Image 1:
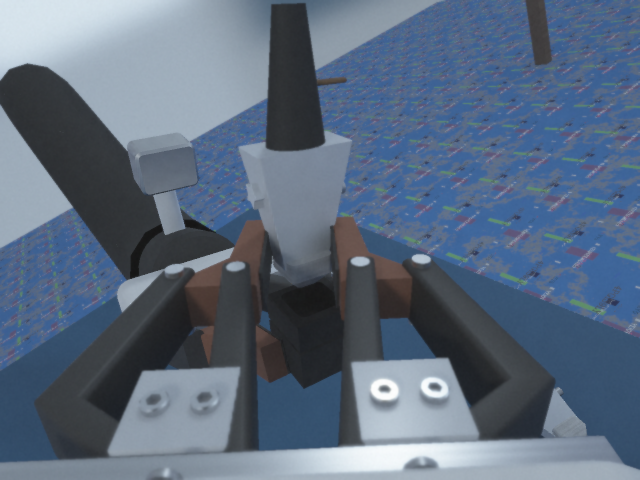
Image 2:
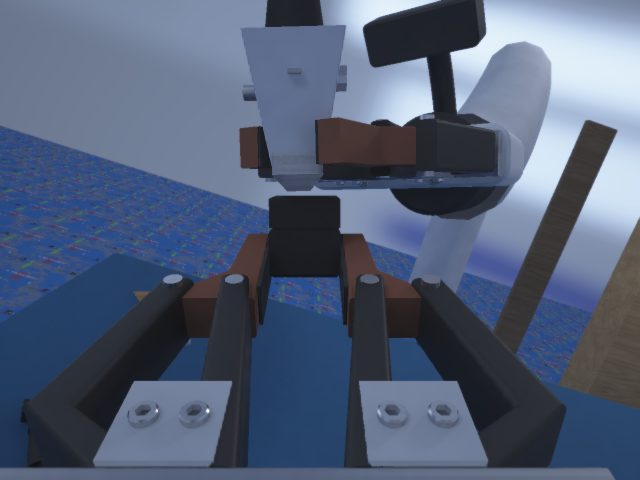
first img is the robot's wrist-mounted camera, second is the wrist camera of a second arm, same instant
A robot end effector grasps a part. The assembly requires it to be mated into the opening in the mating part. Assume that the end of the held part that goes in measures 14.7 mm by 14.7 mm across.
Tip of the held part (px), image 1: (302, 280)
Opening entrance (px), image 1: (311, 298)
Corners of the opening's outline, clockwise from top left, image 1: (278, 295), (319, 280), (344, 301), (301, 319)
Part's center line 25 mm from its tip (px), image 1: (299, 209)
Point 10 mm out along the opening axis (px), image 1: (308, 270)
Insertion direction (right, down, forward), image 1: [0.06, 0.90, 0.44]
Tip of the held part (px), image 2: (298, 191)
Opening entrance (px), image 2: (305, 196)
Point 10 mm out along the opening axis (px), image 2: (305, 164)
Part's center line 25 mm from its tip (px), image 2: (296, 105)
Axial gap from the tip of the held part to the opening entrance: 1.9 mm
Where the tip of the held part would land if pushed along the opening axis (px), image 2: (298, 197)
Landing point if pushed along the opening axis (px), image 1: (303, 285)

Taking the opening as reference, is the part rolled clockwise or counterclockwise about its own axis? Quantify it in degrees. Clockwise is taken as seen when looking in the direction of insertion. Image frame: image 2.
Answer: 0°

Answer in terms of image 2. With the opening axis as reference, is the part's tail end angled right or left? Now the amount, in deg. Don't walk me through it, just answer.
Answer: 1° left

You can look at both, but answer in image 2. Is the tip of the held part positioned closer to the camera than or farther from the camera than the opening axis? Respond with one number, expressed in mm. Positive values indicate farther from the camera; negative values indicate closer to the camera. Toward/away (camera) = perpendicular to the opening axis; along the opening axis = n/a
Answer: -7.8

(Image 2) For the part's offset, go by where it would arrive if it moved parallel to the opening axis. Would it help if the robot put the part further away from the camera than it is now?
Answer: Yes

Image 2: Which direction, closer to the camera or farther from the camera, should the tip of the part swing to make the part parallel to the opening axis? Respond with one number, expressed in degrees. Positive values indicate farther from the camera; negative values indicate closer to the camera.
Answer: +1

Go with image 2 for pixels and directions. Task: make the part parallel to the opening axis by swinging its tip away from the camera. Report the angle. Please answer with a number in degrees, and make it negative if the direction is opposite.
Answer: +1

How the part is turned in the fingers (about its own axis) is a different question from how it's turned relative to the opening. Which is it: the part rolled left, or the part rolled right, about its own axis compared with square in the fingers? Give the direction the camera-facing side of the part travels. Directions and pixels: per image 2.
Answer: Right
